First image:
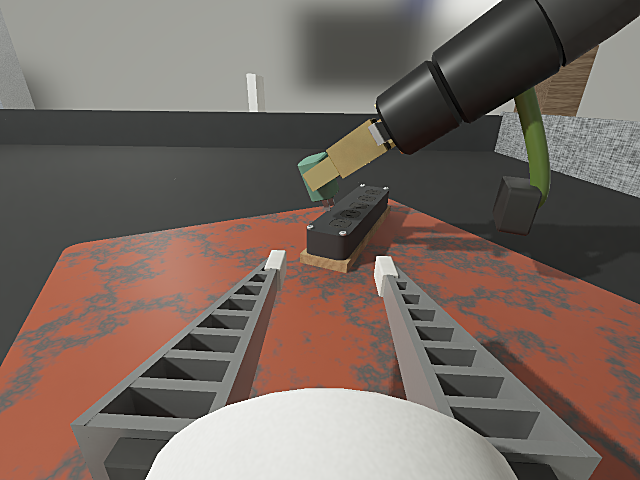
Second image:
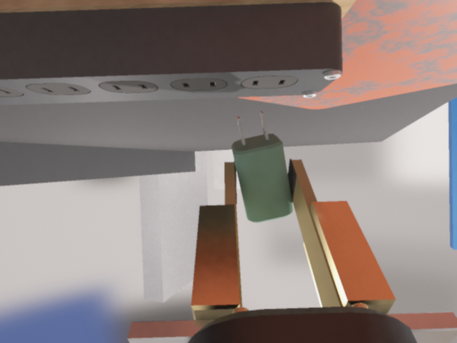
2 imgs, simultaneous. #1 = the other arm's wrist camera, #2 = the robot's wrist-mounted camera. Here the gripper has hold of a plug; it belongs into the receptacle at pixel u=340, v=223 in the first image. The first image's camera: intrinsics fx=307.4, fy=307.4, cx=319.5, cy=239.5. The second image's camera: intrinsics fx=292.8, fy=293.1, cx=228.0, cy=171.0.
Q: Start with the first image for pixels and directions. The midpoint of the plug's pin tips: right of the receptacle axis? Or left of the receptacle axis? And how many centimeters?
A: 1.10 cm left
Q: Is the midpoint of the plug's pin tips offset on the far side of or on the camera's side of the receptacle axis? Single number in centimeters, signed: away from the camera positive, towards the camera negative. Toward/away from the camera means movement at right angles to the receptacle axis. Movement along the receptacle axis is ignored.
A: 1.31
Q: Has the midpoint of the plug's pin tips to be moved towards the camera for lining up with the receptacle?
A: yes
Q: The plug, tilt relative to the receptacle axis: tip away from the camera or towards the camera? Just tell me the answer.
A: away
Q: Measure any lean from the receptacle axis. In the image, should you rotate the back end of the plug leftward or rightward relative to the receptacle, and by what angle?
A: Rightward, 21°
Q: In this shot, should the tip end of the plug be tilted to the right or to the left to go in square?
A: It should be tilted to the left.
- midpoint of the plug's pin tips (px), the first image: (330, 208)
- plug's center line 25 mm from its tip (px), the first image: (322, 187)
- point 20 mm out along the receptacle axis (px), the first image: (341, 205)
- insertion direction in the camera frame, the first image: [-0.01, 0.91, 0.42]
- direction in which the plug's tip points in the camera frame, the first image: [0.34, 0.84, 0.43]
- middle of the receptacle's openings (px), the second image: (269, 82)
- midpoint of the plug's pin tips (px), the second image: (250, 114)
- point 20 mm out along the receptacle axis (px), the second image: (270, 124)
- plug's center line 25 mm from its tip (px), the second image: (258, 158)
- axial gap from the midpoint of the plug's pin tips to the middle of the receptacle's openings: 1.22 cm
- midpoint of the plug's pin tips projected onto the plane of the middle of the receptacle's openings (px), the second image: (249, 91)
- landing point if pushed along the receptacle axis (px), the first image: (330, 218)
